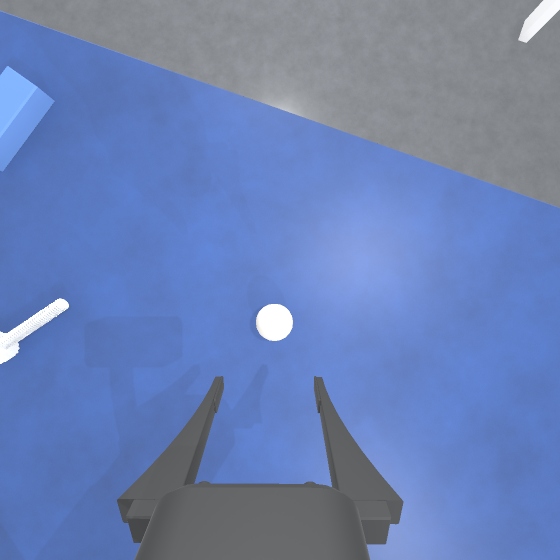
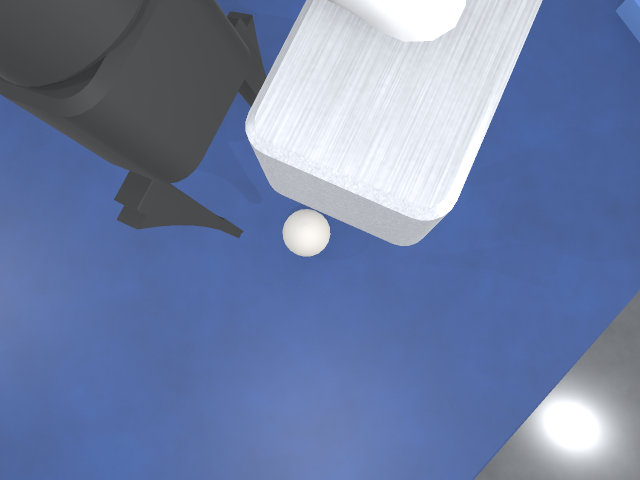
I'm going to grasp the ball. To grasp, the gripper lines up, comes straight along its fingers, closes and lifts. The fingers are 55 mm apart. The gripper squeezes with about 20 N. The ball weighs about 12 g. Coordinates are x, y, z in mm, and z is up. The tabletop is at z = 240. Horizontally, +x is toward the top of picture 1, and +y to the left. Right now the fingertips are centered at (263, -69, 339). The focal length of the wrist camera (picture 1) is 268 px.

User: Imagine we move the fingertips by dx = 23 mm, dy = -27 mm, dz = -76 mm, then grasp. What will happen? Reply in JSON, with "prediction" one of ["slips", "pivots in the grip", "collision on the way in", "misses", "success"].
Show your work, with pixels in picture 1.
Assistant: Open fingertips: (272, 326) and (334, 326)
Their height above the table: 23 mm
Way in: a finger hits the ball at (272, 331).
Answer: {"prediction": "collision on the way in"}

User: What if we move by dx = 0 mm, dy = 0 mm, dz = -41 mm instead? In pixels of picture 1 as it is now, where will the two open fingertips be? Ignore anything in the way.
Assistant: (235, 362) and (307, 362)

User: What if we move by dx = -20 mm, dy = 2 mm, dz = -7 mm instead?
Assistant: (222, 409) and (309, 410)

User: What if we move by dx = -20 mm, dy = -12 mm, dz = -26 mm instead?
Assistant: (248, 397) and (326, 397)

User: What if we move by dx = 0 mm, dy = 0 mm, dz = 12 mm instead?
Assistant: (219, 390) and (316, 390)
